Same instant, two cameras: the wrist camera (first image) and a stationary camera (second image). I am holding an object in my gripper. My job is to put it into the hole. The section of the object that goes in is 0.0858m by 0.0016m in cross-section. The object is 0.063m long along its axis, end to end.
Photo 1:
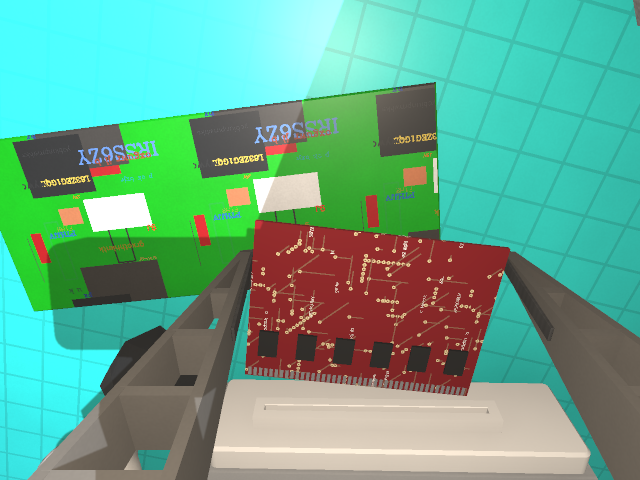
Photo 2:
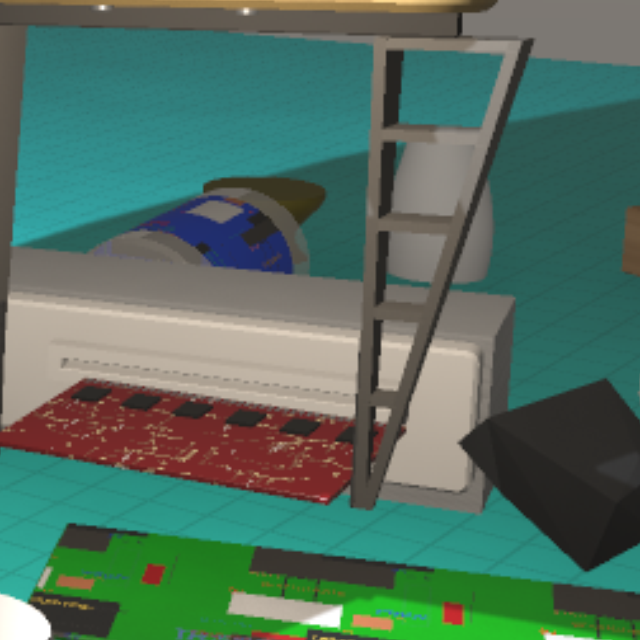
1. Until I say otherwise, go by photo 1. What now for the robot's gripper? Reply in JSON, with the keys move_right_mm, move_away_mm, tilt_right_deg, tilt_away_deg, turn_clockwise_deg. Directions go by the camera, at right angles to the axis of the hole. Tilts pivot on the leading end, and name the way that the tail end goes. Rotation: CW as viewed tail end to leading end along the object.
{"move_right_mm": 7.8, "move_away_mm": -0.8, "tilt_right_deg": -7, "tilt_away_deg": -1, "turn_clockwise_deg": 1}
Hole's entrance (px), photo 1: (375, 408)
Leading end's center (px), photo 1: (356, 384)
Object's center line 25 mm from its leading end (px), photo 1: (366, 329)
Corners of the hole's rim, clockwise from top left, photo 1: (267, 404), (484, 407), (486, 412), (266, 409)
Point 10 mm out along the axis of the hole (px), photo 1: (377, 388)
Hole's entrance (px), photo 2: (218, 383)
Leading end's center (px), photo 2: (239, 403)
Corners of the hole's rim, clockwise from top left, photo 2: (64, 359), (385, 399), (384, 409), (64, 368)
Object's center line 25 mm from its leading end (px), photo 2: (205, 428)
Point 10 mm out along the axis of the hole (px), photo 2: (210, 393)
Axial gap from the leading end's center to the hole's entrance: 10.3 mm
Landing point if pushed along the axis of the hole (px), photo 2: (247, 392)
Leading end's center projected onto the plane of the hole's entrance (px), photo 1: (355, 405)
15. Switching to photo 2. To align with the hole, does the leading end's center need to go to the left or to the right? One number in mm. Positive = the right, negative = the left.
-7.8
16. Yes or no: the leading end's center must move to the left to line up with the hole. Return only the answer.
Yes
